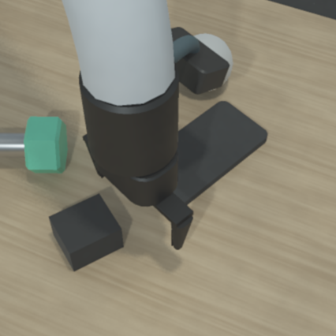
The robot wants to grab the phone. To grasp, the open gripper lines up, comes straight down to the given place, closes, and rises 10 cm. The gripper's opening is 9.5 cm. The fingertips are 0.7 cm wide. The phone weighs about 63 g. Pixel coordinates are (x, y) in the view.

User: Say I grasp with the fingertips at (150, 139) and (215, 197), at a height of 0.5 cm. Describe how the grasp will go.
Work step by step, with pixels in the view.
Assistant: Way in: clear.
The fingers overlap it by 0.3 cm from their tips.
Width at the pads: 6.7 cm
Once gripped, the pads press on it head-on.
Weight: about 63 g
Center of mass: (198, 154), 2.4 cm horizontally from the middle of where it's gripped
The pads can hold that.
Answer: It's held firmly, and lifts cleanly.
